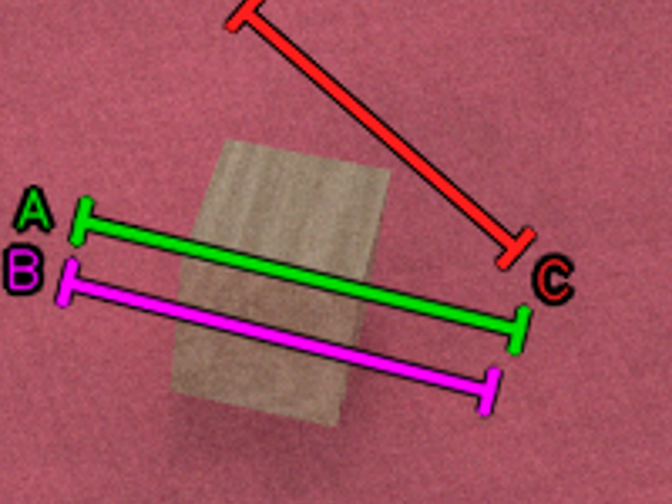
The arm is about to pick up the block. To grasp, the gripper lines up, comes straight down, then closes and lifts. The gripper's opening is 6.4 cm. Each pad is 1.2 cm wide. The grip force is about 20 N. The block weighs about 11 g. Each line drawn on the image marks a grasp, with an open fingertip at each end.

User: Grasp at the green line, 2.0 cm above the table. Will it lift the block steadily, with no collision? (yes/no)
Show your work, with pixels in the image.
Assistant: Open fingertips: (81, 221) and (519, 330)
Way in: clear.
The fingers overlap it by 0.6 cm from their tips.
Width at the pads: 2.4 cm
Once gripped, the pads press on it head-on.
Weight: about 11 g
Center of mass: (280, 281), 0.6 cm horizontally from the middle of where it's gripped
The pads can hold that.
Answer: yes
